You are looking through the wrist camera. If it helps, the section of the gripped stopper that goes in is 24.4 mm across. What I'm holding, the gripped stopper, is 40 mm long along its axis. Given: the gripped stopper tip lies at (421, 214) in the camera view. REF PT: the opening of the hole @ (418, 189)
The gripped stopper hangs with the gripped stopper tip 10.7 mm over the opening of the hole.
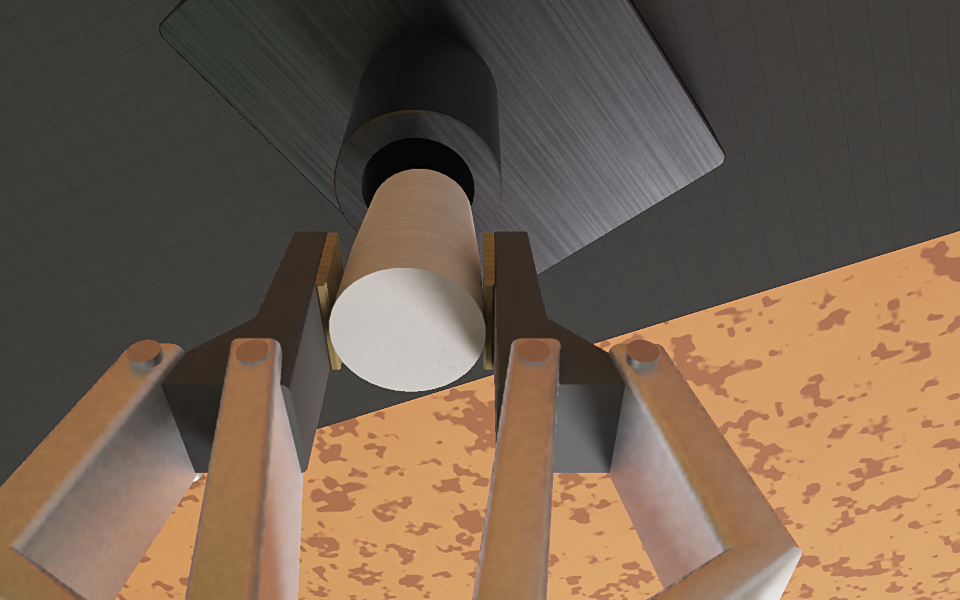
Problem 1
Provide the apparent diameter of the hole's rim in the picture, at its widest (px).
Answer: 114 px
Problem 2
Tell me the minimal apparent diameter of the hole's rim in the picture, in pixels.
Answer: 98 px
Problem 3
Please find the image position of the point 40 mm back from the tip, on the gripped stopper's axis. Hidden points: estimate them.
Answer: (407, 332)
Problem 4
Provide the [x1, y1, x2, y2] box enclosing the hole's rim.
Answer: [361, 137, 474, 236]
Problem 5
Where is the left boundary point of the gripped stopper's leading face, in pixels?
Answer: (371, 208)
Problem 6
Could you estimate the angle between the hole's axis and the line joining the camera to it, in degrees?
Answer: 30 degrees
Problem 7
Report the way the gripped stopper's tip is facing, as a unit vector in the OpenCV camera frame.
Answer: [-0.01, -0.58, 0.82]
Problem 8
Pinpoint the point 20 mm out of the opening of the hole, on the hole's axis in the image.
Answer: (412, 240)
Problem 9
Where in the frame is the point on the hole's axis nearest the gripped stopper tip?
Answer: (415, 215)
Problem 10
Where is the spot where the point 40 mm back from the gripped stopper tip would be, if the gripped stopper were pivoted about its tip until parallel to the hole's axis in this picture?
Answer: (407, 341)
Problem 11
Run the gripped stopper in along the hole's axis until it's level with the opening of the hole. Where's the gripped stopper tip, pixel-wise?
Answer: (424, 188)
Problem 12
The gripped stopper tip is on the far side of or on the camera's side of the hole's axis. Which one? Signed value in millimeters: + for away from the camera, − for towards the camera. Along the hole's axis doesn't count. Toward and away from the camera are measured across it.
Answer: -0.4
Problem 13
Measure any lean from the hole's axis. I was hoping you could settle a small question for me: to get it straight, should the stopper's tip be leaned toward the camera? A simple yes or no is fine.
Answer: Yes
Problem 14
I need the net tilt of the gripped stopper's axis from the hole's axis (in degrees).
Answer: 3 degrees
